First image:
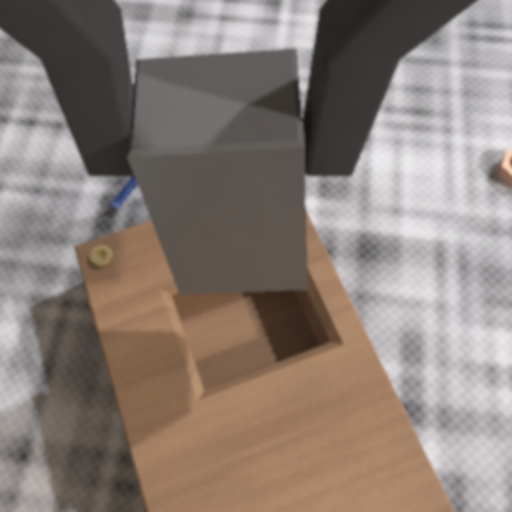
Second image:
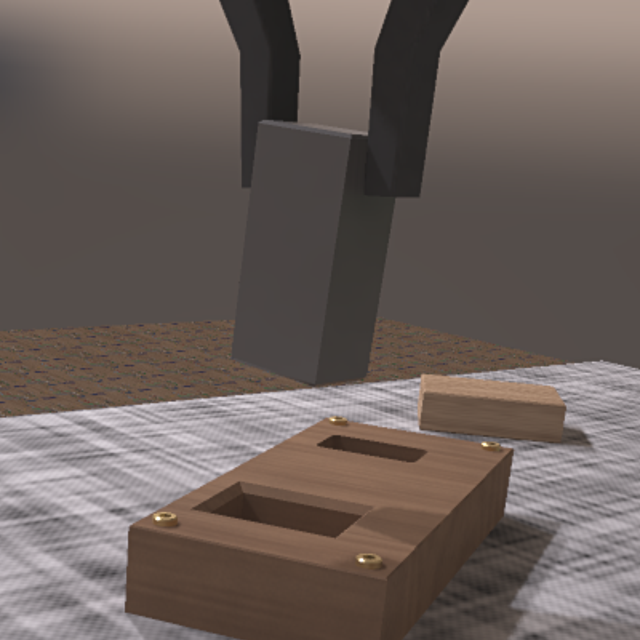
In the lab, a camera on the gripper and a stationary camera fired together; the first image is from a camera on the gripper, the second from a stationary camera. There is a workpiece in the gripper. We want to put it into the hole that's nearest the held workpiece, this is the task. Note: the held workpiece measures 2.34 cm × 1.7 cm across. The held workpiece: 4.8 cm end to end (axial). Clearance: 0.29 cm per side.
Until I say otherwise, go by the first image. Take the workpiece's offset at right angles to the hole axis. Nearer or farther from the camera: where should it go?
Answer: nearer
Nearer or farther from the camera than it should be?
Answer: farther
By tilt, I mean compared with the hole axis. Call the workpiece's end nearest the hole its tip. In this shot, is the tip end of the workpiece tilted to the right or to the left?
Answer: It's tilted to the right.
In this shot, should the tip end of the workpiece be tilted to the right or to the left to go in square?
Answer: It should be tilted to the left.
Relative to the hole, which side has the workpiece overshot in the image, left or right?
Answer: Left
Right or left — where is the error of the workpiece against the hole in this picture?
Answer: Left
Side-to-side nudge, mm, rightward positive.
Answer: 1 mm
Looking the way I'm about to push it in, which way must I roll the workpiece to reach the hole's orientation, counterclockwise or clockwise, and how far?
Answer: Counterclockwise, 20°.
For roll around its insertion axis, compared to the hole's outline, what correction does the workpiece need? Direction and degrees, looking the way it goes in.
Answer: Counterclockwise 20°
